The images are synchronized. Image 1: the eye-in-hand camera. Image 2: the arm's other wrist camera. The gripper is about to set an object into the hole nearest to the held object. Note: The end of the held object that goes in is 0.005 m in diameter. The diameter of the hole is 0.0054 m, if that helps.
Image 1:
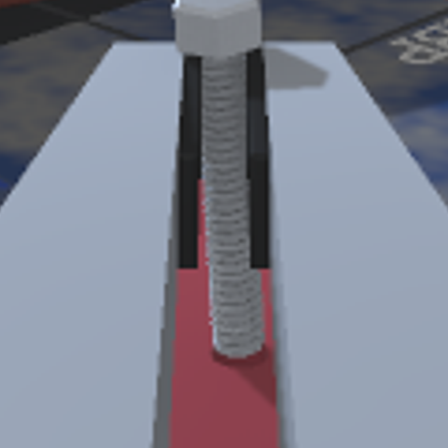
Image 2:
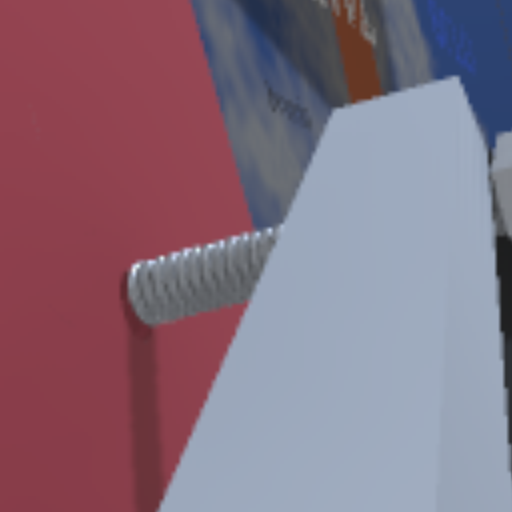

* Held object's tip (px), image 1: (239, 342)
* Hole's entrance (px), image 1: (240, 352)
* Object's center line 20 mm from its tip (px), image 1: (226, 138)
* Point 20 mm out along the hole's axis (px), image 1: (240, 137)
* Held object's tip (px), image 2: (144, 294)
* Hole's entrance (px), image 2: (137, 305)
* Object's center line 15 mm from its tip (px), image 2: (325, 246)
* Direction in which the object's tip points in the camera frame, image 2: [-0.93, 0.26, 0.27]
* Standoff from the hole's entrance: 0.4 mm
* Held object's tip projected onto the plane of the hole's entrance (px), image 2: (139, 295)
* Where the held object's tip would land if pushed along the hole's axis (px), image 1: (239, 346)

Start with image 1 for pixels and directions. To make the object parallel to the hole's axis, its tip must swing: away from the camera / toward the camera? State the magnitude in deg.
5° toward

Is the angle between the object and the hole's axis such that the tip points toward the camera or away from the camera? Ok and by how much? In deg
5° away

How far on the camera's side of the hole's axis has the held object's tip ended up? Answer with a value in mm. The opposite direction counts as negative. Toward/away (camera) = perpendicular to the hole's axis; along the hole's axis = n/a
-1.1

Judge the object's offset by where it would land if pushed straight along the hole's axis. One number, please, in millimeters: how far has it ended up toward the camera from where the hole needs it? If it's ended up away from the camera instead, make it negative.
-1.1 mm

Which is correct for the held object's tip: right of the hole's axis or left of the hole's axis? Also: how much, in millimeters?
0.1 mm left
